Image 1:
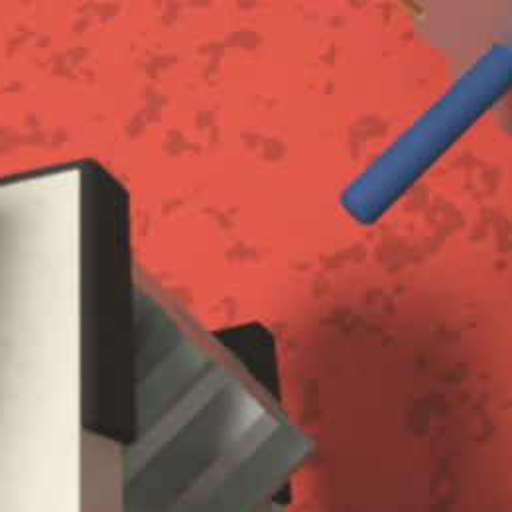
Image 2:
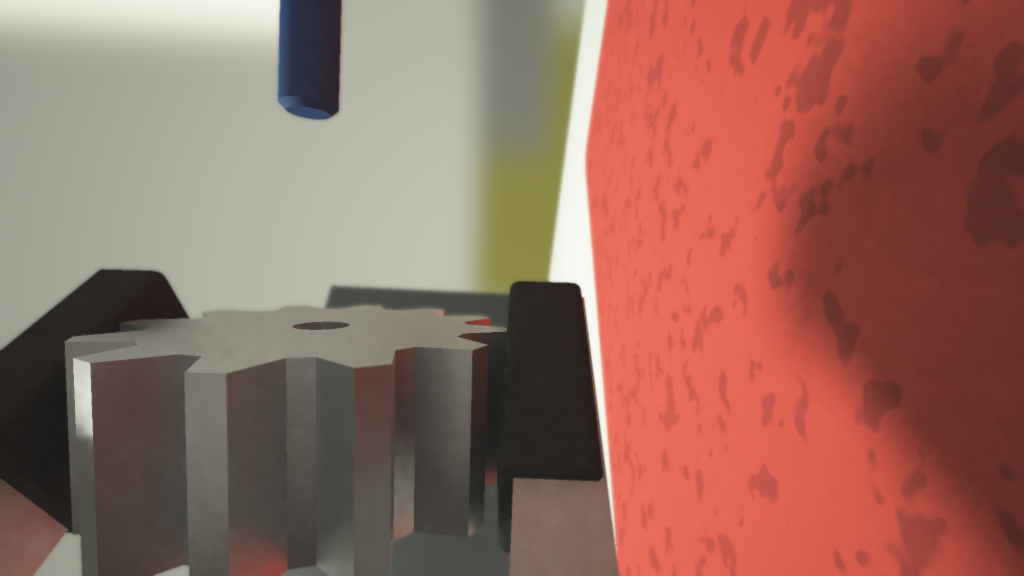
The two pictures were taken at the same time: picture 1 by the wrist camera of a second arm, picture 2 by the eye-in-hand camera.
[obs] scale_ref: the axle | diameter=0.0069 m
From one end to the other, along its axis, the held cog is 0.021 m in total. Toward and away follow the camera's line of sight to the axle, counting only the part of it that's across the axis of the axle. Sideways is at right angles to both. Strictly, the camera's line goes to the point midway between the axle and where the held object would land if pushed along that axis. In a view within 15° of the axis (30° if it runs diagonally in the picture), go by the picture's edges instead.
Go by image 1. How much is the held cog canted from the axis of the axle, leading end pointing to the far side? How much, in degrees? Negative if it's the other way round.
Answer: -1

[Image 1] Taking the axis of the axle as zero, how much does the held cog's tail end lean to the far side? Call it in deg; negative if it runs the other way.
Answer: +1

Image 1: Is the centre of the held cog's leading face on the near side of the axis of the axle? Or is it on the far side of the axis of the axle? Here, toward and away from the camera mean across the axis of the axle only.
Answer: Far side

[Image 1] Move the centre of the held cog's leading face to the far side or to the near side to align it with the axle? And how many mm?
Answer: Near side, 2.2 mm

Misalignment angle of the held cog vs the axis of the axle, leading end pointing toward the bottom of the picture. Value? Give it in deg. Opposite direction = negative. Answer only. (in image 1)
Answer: +1
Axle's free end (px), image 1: [352, 213]
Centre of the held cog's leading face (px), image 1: [189, 322]
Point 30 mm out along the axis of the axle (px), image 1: [196, 365]
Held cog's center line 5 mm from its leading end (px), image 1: [161, 348]
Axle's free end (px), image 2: [309, 113]
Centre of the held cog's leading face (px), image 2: [321, 325]
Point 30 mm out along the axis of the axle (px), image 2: [303, 357]
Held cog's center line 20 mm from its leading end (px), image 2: [322, 467]
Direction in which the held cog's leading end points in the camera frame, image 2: [0.03, -1.00, -0.07]
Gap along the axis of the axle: 26.7 mm
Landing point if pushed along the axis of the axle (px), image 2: [326, 126]
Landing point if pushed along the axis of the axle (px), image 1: [326, 191]
